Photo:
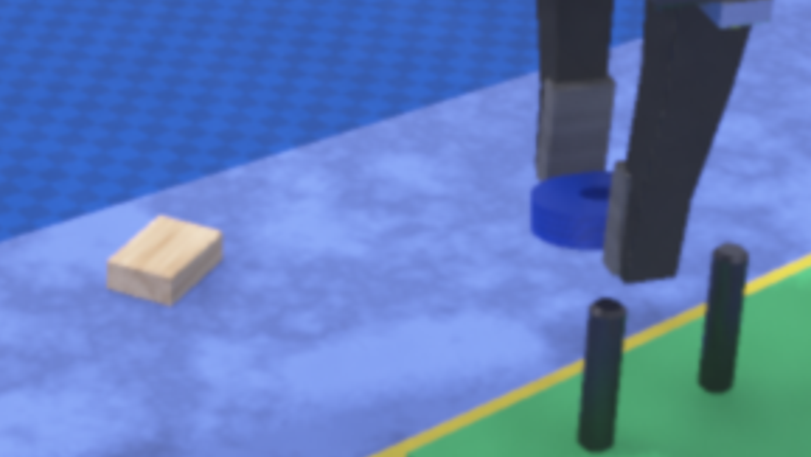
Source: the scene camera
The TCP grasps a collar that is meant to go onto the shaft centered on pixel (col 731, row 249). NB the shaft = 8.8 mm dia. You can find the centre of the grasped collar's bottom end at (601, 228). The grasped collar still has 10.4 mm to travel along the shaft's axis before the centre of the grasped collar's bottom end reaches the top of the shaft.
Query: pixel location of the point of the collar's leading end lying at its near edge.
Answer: (596, 251)
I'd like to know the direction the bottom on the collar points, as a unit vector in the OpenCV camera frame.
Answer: [0.06, 0.94, 0.34]
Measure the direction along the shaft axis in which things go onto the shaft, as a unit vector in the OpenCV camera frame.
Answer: [0.00, 0.87, 0.50]
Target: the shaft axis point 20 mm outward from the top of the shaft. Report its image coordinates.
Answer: (740, 174)
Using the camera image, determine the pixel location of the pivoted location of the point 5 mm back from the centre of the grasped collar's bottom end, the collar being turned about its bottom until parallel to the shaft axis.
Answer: (603, 209)
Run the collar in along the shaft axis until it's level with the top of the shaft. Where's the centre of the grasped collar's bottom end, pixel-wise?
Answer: (598, 267)
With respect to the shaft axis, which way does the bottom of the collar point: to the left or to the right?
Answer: right
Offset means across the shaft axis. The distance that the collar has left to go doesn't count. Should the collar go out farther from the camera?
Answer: Yes
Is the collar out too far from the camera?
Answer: No
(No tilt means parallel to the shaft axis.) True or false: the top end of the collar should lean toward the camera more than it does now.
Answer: True
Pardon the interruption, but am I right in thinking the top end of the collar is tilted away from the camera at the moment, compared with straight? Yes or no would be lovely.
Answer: Yes
